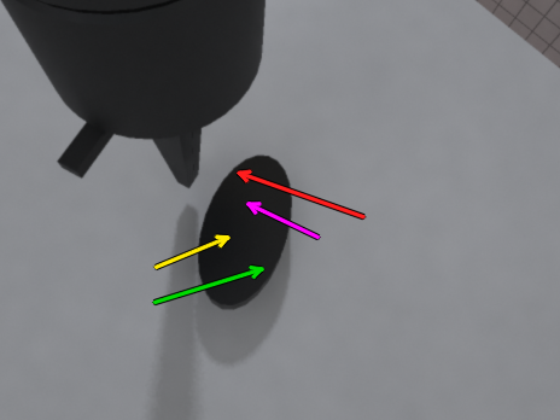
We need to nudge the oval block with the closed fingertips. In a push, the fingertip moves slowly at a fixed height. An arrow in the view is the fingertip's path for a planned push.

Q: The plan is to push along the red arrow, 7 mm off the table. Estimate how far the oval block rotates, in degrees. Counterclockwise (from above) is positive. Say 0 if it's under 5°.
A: 37
